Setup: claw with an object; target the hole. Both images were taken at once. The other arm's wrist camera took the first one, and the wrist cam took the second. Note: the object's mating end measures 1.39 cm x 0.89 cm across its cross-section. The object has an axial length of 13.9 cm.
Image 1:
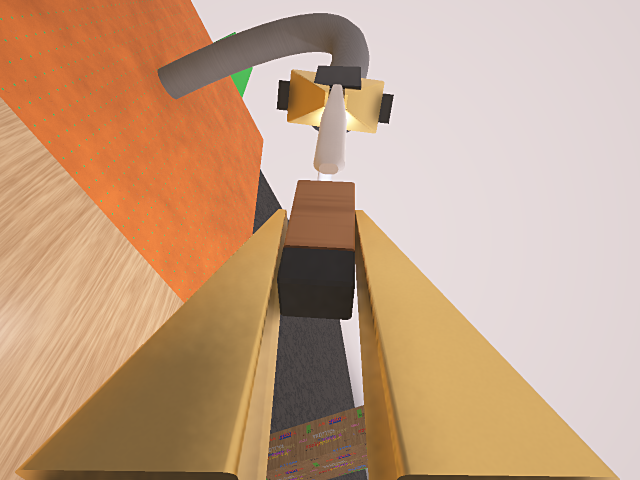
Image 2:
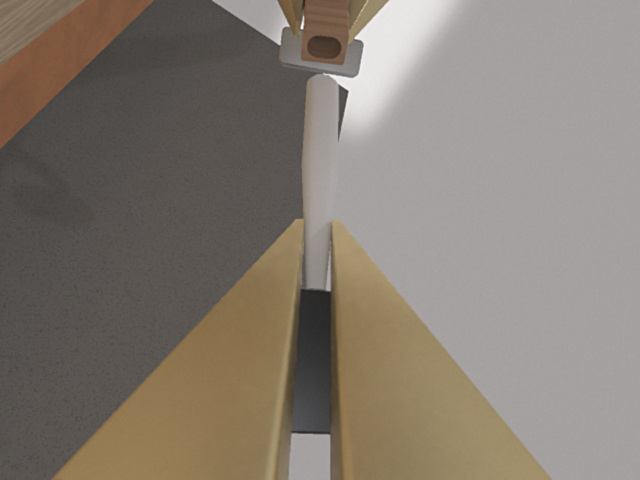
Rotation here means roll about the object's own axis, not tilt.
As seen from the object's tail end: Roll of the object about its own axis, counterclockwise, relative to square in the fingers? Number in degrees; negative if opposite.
-5

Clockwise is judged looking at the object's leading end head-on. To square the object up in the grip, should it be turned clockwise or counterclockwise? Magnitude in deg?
5 degrees clockwise

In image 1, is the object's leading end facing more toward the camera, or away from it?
Toward

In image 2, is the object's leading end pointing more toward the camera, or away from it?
Away
